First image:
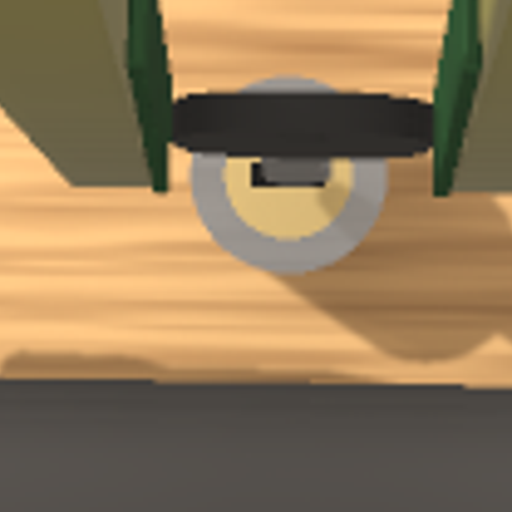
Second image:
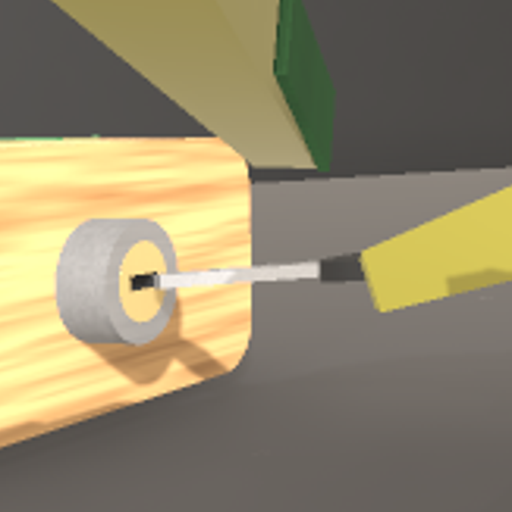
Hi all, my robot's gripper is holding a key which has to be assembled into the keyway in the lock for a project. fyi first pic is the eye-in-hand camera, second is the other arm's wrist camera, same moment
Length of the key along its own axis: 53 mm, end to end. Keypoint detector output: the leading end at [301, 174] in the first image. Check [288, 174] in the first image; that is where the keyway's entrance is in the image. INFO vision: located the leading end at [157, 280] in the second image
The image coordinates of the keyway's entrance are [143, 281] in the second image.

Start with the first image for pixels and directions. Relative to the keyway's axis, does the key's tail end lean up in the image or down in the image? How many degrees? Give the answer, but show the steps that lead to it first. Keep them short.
Leading end at [301, 174]
50 mm back along its center line: [303, 116]
If it were straight, that would be at [301, 172]
The difference has a component of 55.8 px up in the image
At about 12.8 px/mm, that's 55.8 / 12.8 = 4.4 mm
Its tail end leans asin(4.4 / 50) = 5° that way, so its leading end points down in the image
Answer: up, 5°
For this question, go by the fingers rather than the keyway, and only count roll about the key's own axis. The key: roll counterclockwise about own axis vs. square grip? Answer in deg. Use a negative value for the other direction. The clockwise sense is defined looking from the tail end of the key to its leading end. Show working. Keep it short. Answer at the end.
Across its leading end, its midline runs from [291, 174] to [312, 174]
Square in the fingers, that would run from [291, 174] to [312, 174]
So it's rolled about 0°
Answer: 0
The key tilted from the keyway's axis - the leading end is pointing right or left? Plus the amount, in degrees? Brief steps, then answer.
Leading end at [301, 174]
50 mm back along its center line: [303, 116]
If it were straight, that would be at [301, 172]
The difference has a component of 1.2 px right
At about 12.8 px/mm, that's 1.2 / 12.8 = 0.1 mm
Its tail end leans asin(0.1 / 50) = 0° that way
Answer: 0°
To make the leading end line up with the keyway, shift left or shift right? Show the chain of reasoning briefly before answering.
Leading end at [301, 174], keyway at [288, 174]
Gap along the axis ≈ 1.8 mm
Pushed straight in, it lands at [301, 174]
Its miss has a component of 13.3 px right
Scale that way ≈ 9.54 px/mm
Offset = 13.3 / 9.54 = 1.4 mm
Answer: left
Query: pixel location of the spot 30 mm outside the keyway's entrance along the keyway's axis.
[286, 173]
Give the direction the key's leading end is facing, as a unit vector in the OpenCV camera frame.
[0.00, 0.13, 0.99]
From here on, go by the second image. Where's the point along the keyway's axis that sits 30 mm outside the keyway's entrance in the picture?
[306, 285]
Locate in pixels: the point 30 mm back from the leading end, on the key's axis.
[319, 268]
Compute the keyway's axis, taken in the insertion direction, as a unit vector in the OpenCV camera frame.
[-0.95, 0.02, 0.33]
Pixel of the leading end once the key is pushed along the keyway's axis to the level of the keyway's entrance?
[148, 280]
